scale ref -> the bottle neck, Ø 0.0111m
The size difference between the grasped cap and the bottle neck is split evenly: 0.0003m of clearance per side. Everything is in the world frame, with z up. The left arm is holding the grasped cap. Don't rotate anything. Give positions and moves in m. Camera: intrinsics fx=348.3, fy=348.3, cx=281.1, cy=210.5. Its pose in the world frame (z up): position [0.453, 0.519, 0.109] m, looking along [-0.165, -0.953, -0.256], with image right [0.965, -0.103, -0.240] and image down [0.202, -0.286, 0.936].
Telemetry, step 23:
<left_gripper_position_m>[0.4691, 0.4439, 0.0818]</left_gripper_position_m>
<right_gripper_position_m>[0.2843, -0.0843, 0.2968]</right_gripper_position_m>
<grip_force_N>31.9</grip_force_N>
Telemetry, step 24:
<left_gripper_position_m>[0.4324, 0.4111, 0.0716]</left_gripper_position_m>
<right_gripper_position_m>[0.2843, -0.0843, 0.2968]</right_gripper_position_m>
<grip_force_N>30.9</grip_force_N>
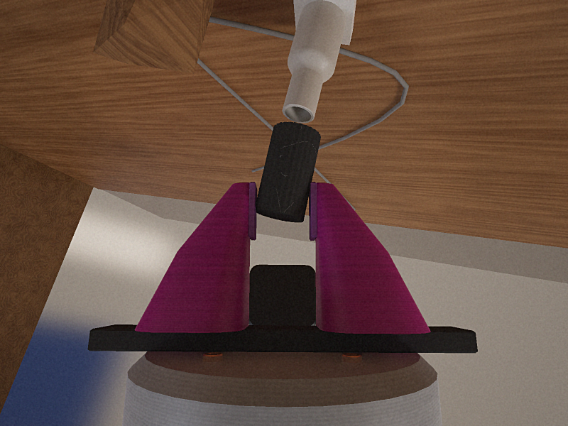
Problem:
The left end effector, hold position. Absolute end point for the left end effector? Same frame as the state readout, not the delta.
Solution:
[0.4324, 0.4111, 0.0716]
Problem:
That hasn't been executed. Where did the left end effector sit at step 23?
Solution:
[0.4691, 0.4439, 0.0818]
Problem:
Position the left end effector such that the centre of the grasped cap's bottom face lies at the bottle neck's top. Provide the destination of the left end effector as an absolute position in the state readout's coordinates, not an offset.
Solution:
[0.4316, 0.4136, 0.0660]
